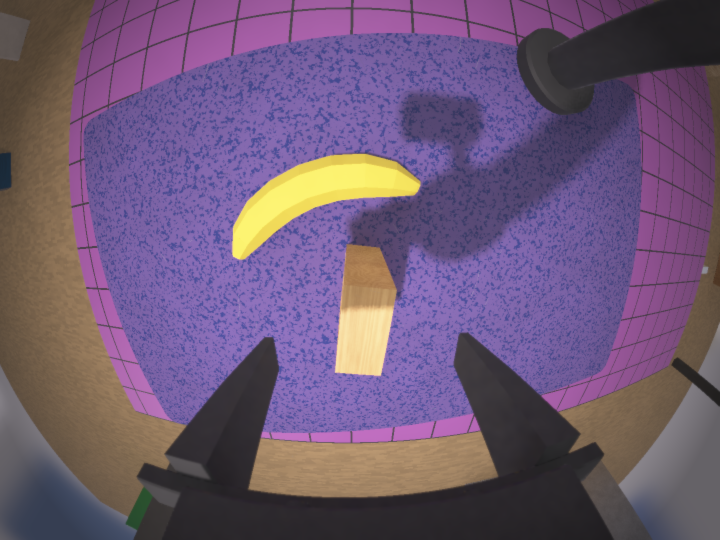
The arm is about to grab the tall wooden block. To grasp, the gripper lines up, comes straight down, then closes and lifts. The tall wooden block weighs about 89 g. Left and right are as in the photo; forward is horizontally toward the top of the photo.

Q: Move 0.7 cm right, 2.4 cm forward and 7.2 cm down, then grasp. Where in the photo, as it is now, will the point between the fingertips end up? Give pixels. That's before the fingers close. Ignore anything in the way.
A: (373, 252)

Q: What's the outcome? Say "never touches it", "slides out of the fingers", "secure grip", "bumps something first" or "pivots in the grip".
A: slides out of the fingers

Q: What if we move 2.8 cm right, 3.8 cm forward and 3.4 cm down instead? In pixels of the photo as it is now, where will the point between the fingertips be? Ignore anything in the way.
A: (422, 243)

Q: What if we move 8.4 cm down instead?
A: (360, 281)
